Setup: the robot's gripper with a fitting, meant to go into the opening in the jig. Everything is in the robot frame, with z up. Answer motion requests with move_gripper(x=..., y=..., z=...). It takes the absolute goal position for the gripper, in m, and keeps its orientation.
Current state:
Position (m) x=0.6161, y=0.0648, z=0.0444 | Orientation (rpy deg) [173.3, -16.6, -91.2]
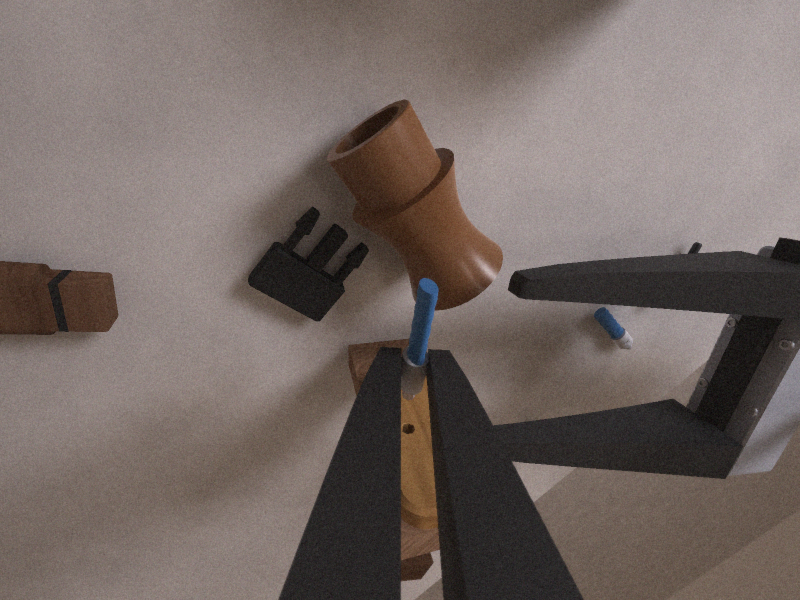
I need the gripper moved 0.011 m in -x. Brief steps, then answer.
Now at x=0.6161, y=0.0648, z=0.0444
Move by x=-0.0110, y=0.0000, z=0.0000
x: 0.6161 - 0.0110 = 0.6051
y: 0.0648 + 0.0000 = 0.0648
z: 0.0444 + 0.0000 = 0.0444
Answer: move_gripper(x=0.6051, y=0.0648, z=0.0444)
